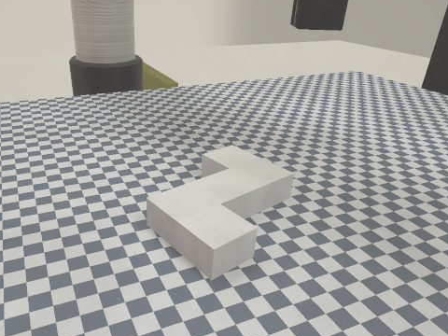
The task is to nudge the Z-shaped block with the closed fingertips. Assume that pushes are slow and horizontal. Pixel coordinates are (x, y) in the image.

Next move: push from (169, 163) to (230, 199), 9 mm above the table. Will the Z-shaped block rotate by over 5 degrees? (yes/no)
no
